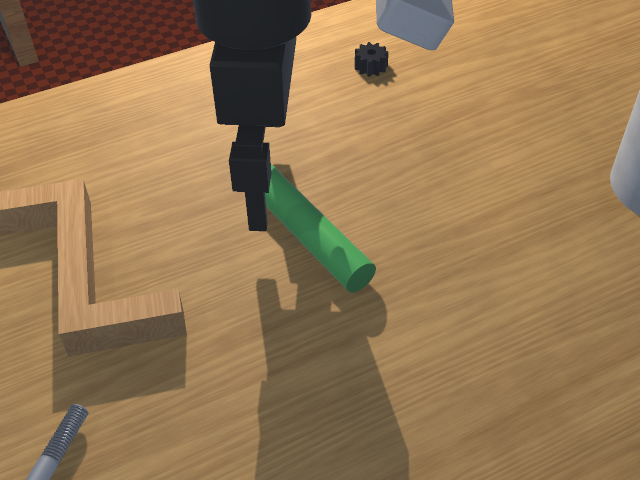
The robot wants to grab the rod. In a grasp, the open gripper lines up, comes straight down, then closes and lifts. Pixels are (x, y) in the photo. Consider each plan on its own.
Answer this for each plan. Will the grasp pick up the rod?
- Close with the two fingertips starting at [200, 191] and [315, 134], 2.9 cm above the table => No
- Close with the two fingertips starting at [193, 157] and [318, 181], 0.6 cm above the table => No
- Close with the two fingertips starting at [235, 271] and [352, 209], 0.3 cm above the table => Yes
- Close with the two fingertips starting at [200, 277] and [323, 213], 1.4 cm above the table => Yes
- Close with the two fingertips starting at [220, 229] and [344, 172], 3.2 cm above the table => No
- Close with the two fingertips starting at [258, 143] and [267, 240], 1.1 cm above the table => No
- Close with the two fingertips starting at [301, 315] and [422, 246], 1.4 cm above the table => Yes
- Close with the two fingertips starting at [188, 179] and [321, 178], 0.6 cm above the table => No
